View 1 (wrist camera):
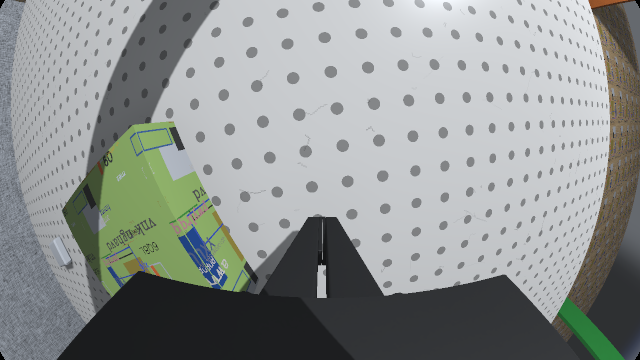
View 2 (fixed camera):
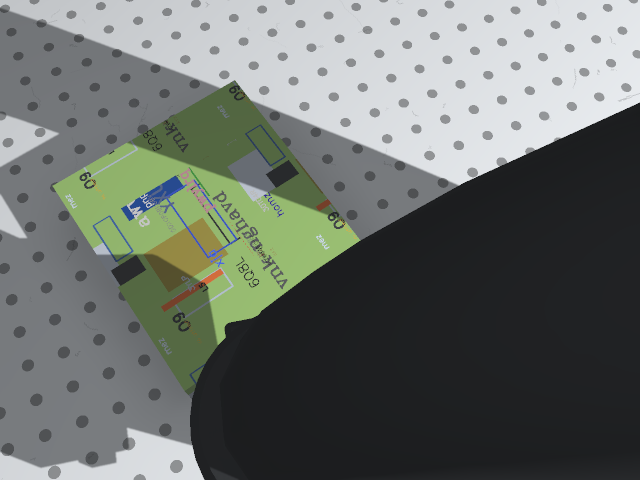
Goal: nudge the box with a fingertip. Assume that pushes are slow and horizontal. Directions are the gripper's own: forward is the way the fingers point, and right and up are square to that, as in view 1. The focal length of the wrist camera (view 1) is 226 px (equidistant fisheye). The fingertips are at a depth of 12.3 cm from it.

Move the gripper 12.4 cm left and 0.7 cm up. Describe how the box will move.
It slides, and turns counterclockwise by about 20° (seen from above).

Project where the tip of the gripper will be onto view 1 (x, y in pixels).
(143, 203)

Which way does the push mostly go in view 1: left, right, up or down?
left
